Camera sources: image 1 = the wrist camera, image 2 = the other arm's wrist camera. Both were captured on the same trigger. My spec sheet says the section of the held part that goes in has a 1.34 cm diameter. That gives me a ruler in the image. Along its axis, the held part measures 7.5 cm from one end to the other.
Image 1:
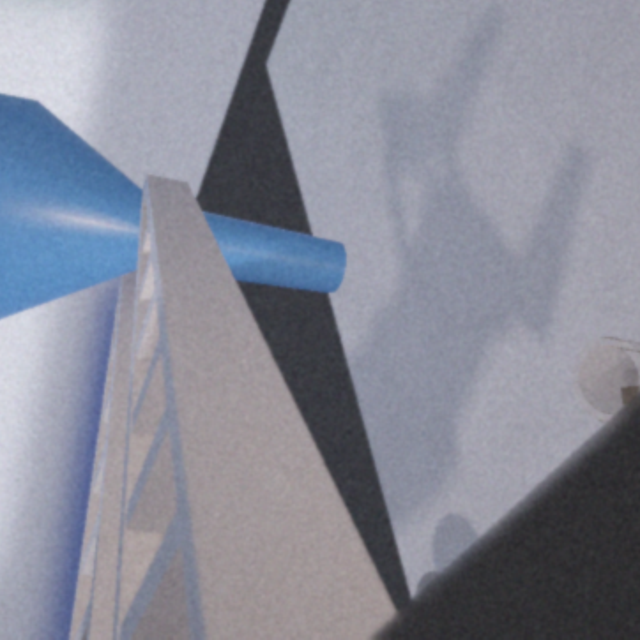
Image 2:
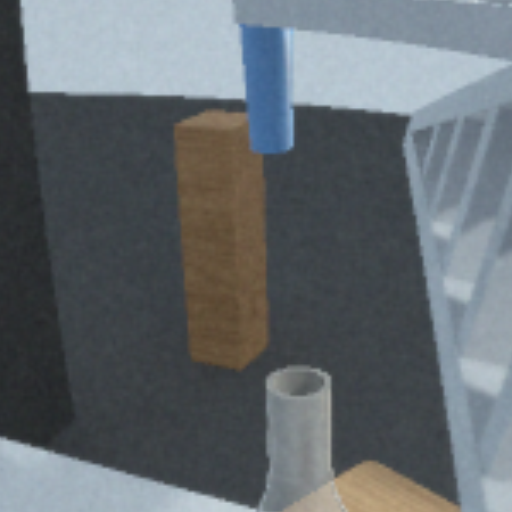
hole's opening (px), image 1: (607, 379)
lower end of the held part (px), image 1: (334, 267)
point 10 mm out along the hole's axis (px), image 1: (566, 372)
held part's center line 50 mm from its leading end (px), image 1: (94, 224)
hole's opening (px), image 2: (298, 382)
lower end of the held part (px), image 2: (271, 147)
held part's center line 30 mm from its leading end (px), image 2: (266, 34)
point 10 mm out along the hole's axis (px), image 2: (298, 350)
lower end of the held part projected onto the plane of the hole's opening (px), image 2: (277, 362)
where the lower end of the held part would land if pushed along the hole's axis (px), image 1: (606, 317)
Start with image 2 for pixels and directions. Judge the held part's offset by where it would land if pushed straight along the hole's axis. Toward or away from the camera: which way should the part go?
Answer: Toward the camera
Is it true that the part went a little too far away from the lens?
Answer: Yes
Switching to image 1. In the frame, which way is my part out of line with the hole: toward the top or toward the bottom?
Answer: top
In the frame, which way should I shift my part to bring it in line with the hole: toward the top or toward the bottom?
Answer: bottom
